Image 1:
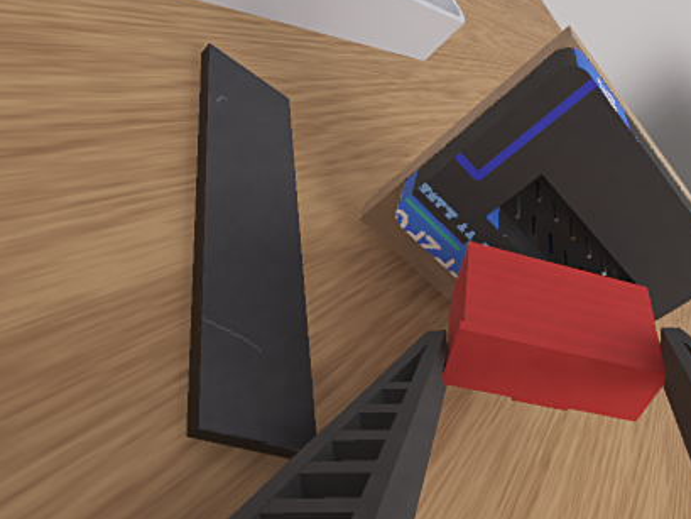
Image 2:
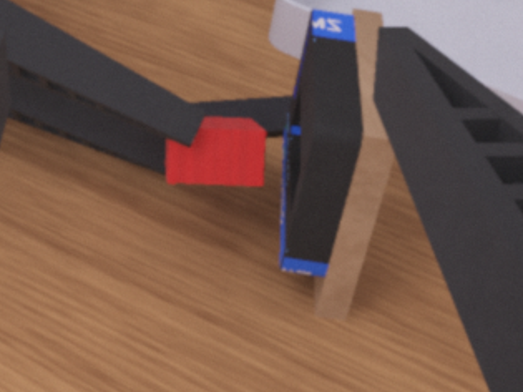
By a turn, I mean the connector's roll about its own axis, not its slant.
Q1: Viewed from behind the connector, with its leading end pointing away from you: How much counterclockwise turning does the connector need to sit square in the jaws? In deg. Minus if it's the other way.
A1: 20
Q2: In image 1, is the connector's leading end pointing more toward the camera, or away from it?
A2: away
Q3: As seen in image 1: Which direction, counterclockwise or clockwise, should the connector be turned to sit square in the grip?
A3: counterclockwise
